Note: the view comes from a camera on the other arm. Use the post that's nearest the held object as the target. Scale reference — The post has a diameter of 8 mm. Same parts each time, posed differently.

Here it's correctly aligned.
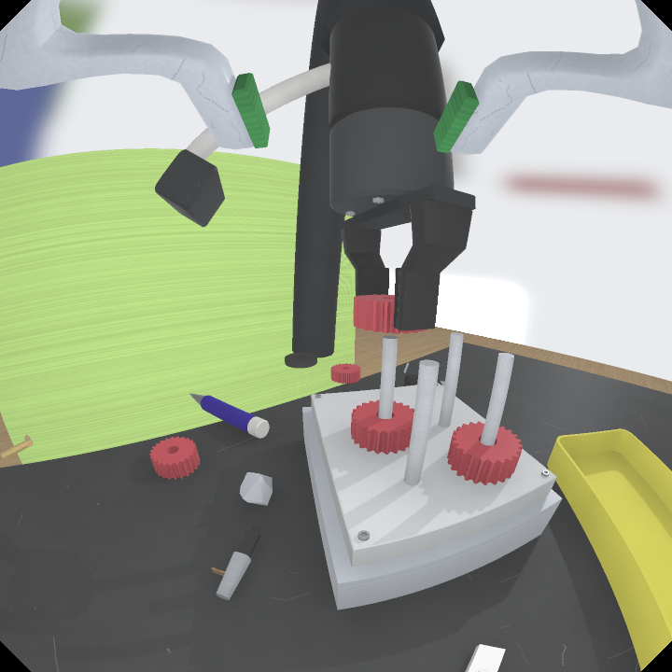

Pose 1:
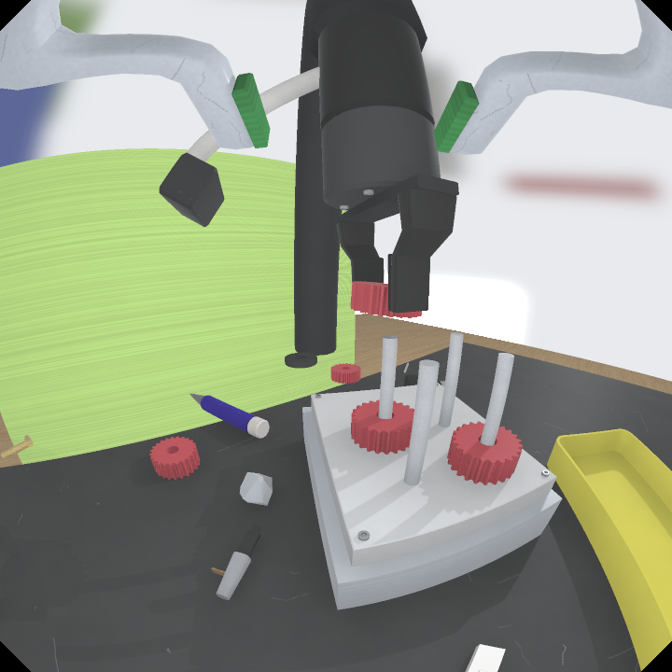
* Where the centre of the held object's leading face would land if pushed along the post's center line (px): [385, 333]
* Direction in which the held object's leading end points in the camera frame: [-0.07, 0.97, 0.25]

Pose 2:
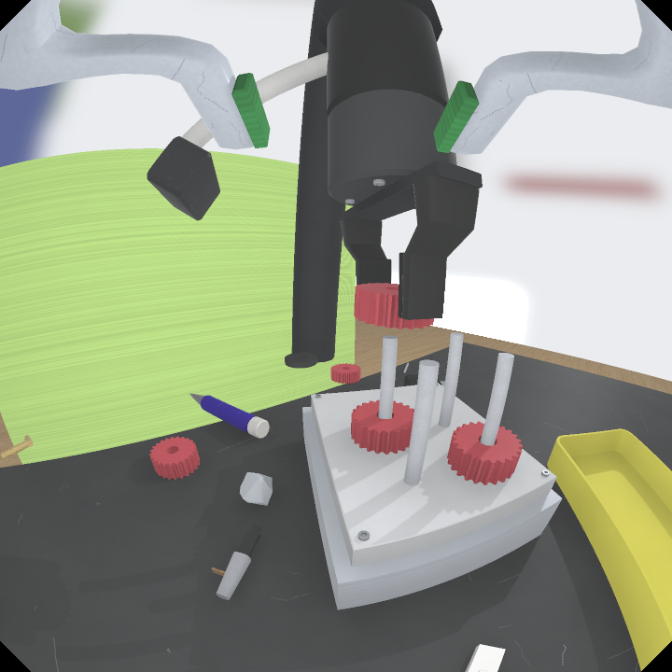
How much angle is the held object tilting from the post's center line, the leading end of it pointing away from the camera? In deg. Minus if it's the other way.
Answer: +4
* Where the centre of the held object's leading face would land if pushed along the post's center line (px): [392, 341]
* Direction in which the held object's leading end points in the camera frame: [-0.03, 0.95, 0.32]

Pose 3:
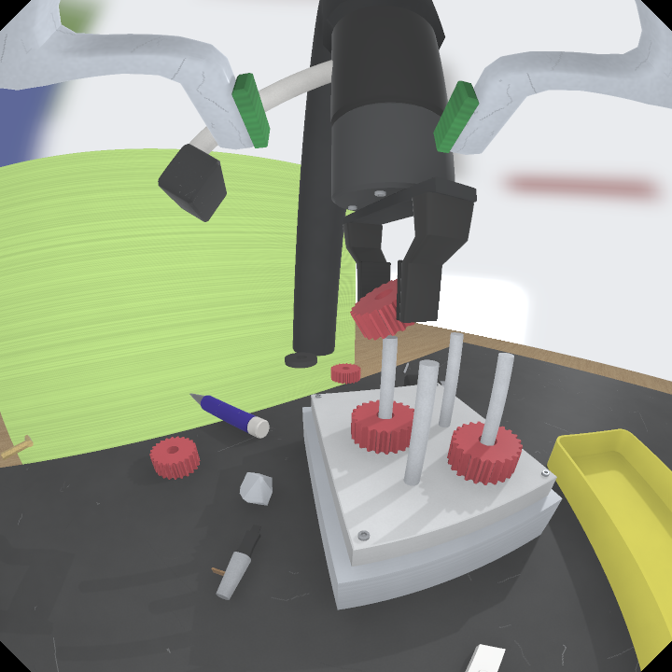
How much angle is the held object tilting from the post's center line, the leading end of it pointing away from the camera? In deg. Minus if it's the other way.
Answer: +14
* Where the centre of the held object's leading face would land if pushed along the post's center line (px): [395, 336]
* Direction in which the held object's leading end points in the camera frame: [0.51, 0.80, 0.31]

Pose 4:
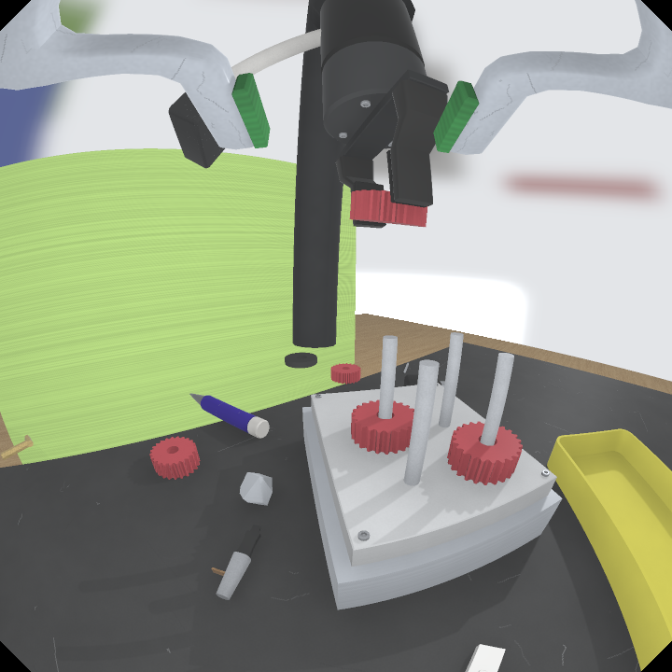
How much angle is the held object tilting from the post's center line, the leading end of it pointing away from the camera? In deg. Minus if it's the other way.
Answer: +8
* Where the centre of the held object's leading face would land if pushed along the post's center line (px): [385, 335]
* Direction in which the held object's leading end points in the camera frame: [-0.06, 0.92, 0.38]

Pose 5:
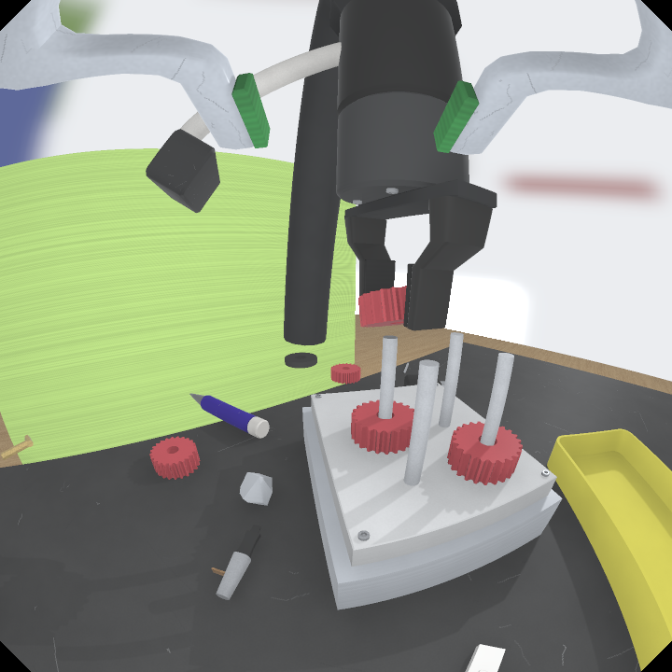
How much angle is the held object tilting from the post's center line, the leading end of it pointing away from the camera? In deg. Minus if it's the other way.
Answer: -14
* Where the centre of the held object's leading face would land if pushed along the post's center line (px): [399, 341]
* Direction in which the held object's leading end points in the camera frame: [0.10, 0.99, -0.04]

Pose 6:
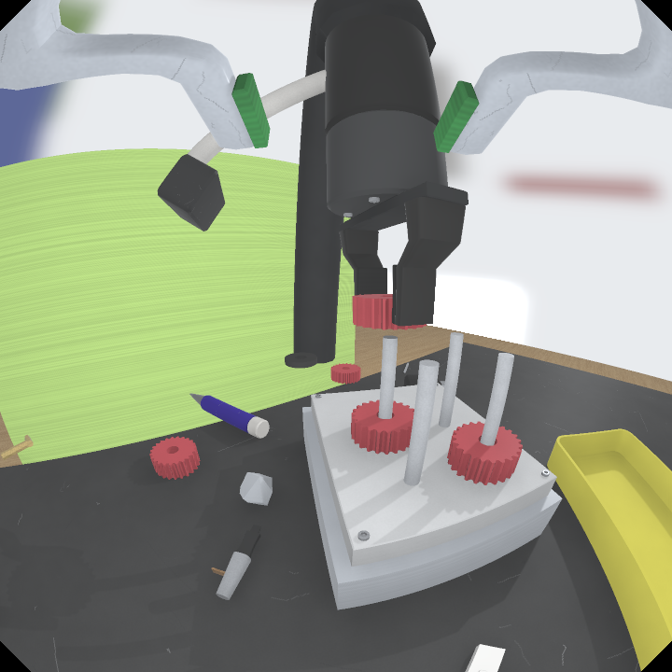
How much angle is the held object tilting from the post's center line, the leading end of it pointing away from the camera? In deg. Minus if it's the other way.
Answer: -1
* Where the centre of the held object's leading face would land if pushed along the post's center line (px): [389, 336]
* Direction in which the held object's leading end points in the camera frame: [0.02, 0.98, 0.21]

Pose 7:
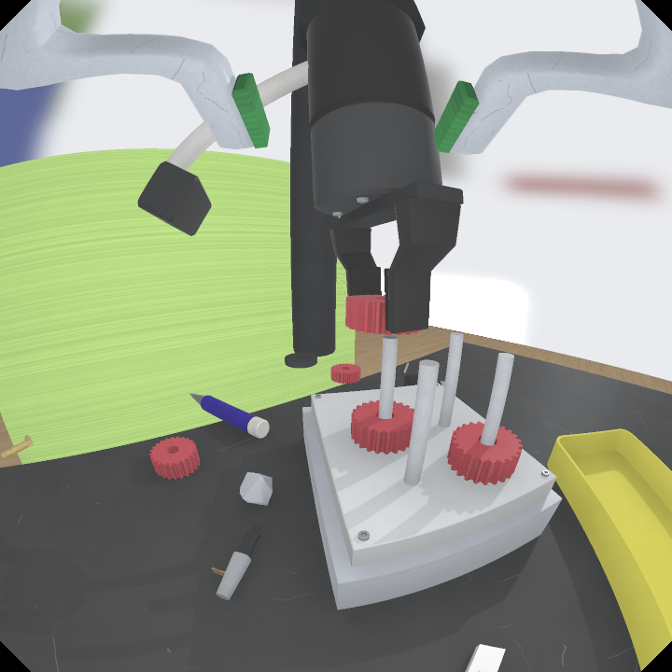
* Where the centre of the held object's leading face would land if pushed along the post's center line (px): [383, 338]
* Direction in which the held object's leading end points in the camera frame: [-0.02, 0.97, 0.24]
